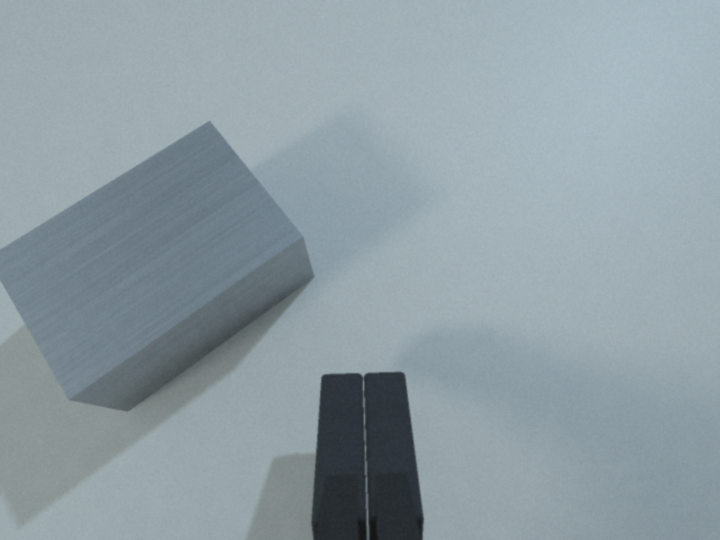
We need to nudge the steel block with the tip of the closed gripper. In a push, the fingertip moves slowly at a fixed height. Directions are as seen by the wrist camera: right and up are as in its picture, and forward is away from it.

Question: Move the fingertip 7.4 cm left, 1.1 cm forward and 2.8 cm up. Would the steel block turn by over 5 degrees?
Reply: Yes.

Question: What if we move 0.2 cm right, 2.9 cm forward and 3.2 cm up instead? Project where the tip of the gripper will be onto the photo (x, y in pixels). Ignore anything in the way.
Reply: (370, 262)

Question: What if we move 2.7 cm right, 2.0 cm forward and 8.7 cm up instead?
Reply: (456, 69)
